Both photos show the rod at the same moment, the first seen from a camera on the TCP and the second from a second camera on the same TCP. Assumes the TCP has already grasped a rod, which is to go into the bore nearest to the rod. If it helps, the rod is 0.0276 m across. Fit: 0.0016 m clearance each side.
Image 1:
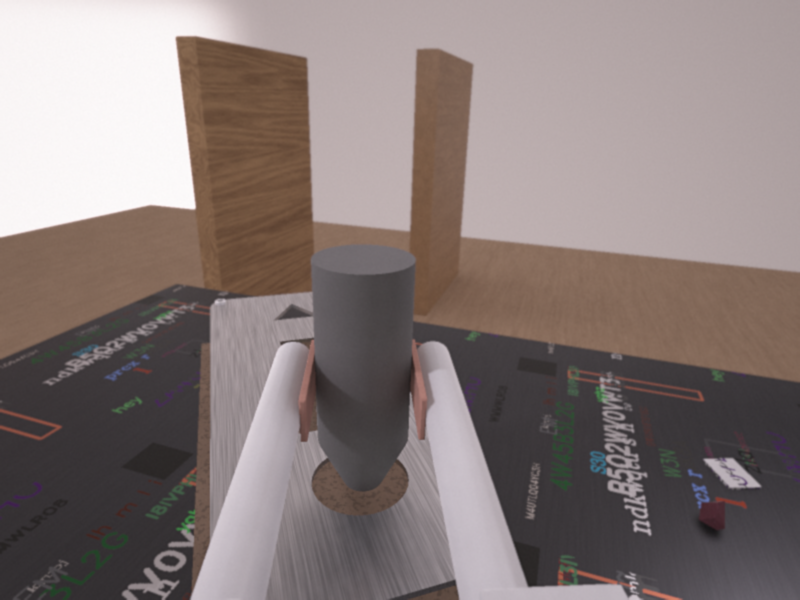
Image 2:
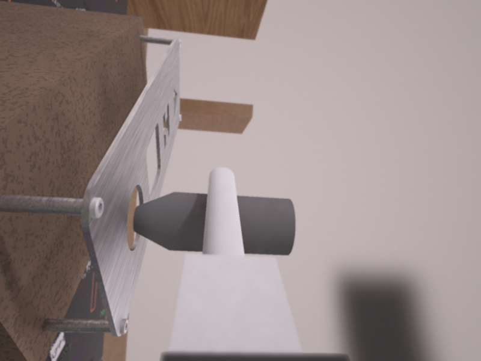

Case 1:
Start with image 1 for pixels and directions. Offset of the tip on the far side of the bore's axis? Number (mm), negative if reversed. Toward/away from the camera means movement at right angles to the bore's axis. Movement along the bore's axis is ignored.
0.2
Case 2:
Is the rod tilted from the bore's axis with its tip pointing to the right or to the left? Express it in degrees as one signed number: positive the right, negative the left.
0
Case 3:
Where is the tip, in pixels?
(363, 477)
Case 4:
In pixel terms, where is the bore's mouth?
(360, 478)
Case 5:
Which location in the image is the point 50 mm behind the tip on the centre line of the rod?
(363, 335)
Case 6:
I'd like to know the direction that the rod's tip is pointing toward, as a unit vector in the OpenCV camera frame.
[-0.03, 0.93, 0.36]
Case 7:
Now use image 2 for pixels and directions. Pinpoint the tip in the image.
(136, 218)
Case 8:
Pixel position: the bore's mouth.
(135, 217)
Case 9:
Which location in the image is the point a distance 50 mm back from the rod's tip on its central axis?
(242, 224)
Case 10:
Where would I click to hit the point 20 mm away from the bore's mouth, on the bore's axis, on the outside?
(179, 219)
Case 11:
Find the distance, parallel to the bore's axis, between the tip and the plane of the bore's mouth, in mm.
0.2 mm
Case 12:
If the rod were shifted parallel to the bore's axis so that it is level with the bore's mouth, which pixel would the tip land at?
(136, 218)
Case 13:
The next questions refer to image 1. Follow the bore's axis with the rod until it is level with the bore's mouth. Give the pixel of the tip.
(363, 478)
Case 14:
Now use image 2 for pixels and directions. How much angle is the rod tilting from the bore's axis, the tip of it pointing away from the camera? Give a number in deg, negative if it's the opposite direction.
0
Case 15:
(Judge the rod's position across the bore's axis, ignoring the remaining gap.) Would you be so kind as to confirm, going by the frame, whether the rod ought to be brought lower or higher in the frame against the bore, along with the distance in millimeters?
Higher, 0.7 mm
